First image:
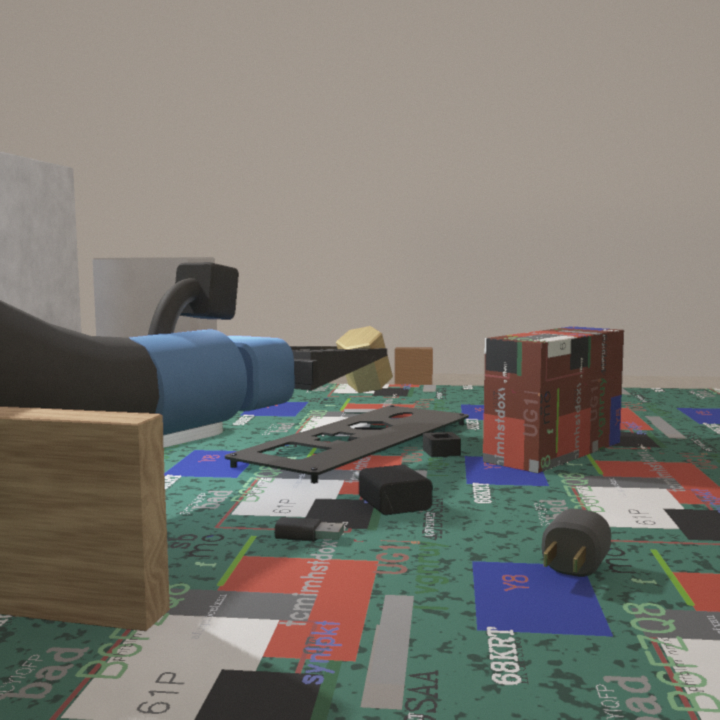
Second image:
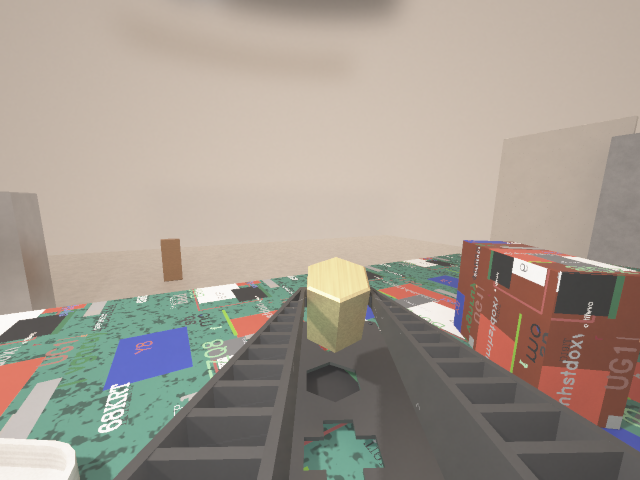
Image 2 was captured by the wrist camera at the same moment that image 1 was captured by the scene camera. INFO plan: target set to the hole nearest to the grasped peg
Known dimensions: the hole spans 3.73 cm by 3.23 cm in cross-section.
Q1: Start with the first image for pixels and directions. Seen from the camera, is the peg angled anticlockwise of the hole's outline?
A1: No
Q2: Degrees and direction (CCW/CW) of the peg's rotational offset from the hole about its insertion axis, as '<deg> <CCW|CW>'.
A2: 1.8 CW
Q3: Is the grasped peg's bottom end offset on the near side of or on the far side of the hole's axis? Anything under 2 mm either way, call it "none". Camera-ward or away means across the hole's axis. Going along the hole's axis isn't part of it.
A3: none
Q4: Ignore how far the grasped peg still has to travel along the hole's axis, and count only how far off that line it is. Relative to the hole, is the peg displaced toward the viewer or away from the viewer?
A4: Away from the viewer
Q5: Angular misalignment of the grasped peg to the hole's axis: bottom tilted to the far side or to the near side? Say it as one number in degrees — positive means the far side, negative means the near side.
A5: +20.1
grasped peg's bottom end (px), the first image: [370, 382]
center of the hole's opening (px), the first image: [370, 425]
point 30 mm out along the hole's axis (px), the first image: [369, 387]
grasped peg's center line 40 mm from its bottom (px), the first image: [358, 337]
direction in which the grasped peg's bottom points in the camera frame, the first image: [0.24, 0.86, 0.45]
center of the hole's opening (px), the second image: [332, 379]
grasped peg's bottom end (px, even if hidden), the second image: [333, 327]
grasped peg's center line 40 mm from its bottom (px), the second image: [337, 277]
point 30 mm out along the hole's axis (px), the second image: [333, 335]
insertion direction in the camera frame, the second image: [-0.02, 0.98, 0.18]
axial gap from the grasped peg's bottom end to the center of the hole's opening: 34 mm
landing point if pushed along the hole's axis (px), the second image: [331, 378]
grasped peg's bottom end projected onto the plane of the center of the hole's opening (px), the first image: [371, 424]
